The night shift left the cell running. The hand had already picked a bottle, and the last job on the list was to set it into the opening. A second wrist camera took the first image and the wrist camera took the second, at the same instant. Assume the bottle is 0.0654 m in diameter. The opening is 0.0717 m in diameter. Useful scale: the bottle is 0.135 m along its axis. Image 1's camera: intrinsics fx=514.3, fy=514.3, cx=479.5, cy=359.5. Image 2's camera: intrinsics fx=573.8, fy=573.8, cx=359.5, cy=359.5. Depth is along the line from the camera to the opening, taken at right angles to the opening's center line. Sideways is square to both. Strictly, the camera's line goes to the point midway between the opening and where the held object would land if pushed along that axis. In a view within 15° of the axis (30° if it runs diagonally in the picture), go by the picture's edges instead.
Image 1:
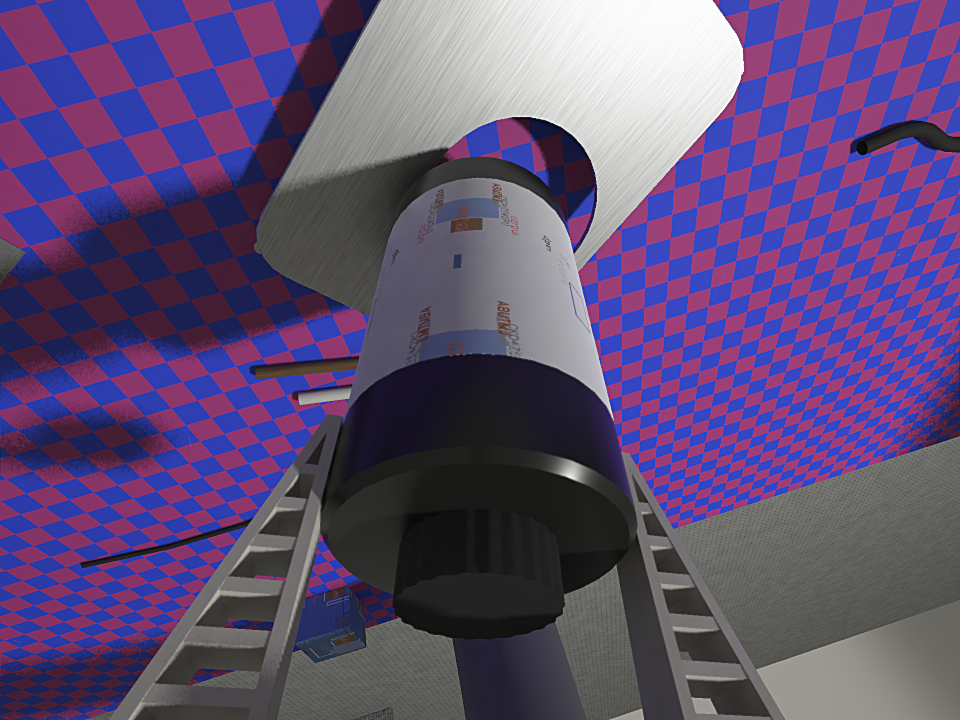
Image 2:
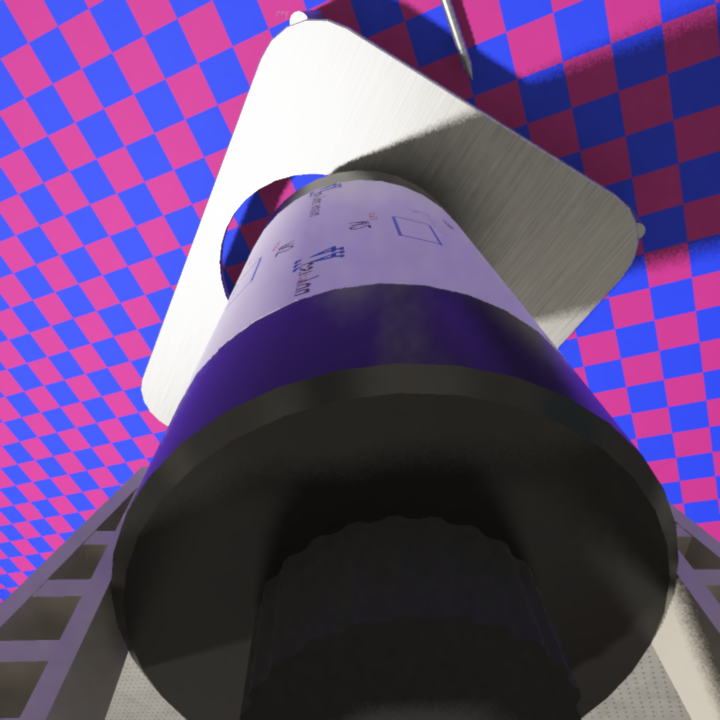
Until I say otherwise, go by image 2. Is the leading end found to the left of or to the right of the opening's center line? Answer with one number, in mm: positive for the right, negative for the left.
10.4
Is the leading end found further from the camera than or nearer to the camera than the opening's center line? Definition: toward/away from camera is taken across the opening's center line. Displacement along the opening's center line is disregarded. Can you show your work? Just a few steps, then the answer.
Image 2: leading end at [360, 280], opening at [322, 283]
Image 1: leading end at [479, 240], opening at [511, 213]
Let g be the gap along the axis, d the offset away from image 2's camera, and s the offset to the right in image 2
s ≈ 10.4 mm
In image 2 it looks -6.2 mm out along the axis: 0.48 g + 0.88 d - 0.05 s = -6.2
In image 1 it looks 0.9 mm out along the axis: 0.48 g - 0.33 d - 0.81 s = 0.9
Solving: g = 10.9 mm, d = -12.4 mm
Answer: Nearer
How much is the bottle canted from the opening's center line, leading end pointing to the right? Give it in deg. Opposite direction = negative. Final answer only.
-8
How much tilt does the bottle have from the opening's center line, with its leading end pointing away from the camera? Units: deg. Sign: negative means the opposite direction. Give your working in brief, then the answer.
Leading end at [360, 280]
50 mm back along its center line: [368, 351]
If it were straight, that would be at [322, 370]
The difference has a component of 33.3 px nearer to the camera
At about 3.58 px/mm, that's 33.3 / 3.58 = 9.3 mm
Its tail end leans asin(9.3 / 50) = 11° that way, so its leading end points further from the camera
Answer: 11
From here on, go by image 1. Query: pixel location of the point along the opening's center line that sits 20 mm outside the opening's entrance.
[526, 236]
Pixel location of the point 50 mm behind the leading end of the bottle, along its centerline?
[479, 324]
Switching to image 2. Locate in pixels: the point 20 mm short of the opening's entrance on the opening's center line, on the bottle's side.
[307, 311]
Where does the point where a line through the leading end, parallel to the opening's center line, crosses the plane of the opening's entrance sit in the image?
[366, 266]
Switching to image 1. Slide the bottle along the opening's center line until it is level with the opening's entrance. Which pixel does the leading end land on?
[473, 227]
